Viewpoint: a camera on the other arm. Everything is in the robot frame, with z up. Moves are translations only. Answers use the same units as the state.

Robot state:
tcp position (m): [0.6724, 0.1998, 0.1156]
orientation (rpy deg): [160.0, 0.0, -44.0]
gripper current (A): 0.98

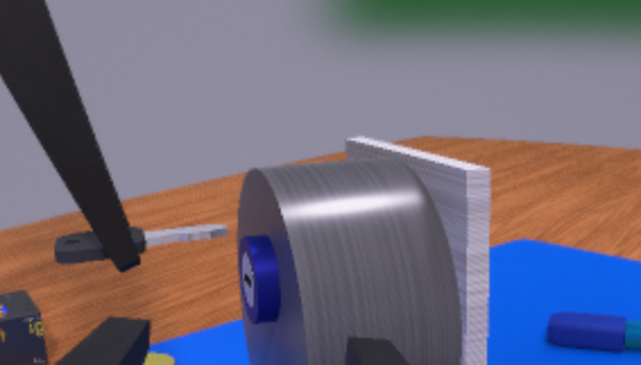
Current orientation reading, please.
[160.0, 0.0, -44.0]

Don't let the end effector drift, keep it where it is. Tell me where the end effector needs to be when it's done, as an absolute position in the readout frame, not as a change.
[0.6724, 0.1998, 0.1156]
